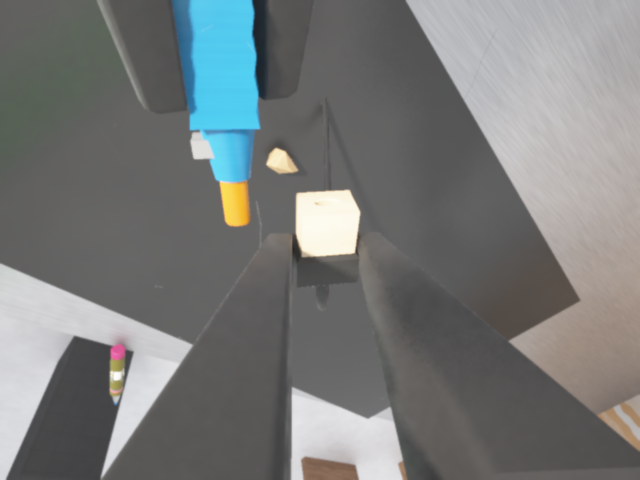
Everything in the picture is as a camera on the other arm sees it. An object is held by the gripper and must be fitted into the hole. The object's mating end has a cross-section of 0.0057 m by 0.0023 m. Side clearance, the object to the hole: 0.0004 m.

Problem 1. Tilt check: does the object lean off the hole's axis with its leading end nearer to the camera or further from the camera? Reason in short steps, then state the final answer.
If it were straight, the object would be seen about 57° from end-on
It's seen about 53° from end-on
Its rear end leans 57 - 53 = 4° nearer to the camera, so its leading end points further from the camera
Final answer: Further

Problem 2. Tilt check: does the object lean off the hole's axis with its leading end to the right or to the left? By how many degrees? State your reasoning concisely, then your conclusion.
Leading end at (238,223)
30 mm back along its center line: (223,90)
If it were straight, that would be at (222,86)
The difference has a component of 1.9 px to the right
At about 5.59 px/mm, that's 1.9 / 5.59 = 0.3 mm
Its rear end leans asin(0.3 / 30) = 1° that way, so its leading end points to the left
Final answer: 1° left

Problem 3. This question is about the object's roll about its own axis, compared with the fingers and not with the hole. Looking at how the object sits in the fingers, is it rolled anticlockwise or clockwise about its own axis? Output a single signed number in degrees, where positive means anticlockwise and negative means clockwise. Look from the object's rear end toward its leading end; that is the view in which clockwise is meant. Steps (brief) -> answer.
Across its leading end, its midline runs from (228,223) to (248,222)
Square in the fingers, that would run from (228,226) to (247,220)
So it's rolled about 22° clockwise
Final answer: -22

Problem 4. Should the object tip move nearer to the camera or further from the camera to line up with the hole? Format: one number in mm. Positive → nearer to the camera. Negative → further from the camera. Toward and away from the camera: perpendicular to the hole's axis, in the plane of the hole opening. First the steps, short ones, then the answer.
Leading end at (238,223), hole at (327,202)
Gap along the axis ≈ 0.2 mm
Pushed straight in, it lands at (238,224)
Its miss has a component of 20.6 px nearer to the camera
Scale that way ≈ 2.15 px/mm
Offset = 20.6 / 2.15 = 9.6 mm
Final answer: -9.6
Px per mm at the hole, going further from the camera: 2.0
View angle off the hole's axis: 60°
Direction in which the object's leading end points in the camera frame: [-0.04, 0.74, 0.67]
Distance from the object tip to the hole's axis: 24.0 mm
